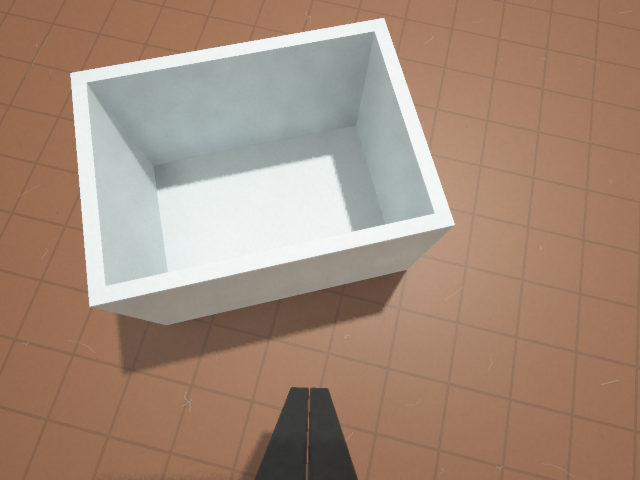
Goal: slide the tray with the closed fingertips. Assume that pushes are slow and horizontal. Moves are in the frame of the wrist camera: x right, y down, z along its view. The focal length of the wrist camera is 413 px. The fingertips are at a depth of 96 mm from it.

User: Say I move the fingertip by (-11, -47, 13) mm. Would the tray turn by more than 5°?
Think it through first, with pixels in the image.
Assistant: The push goes from (309, 402) to (267, 203).
In the image, it goes mostly up.
The center of mass is at (266, 192). Projected to the push's height, it's at (255, 152).
The push's line passes through the center of mass.
Pushing up, through the center of mass, slides it with almost no turn.
Answer: No

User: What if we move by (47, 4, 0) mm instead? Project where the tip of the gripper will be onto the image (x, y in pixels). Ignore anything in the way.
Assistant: (513, 417)

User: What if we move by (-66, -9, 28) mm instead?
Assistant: (90, 336)
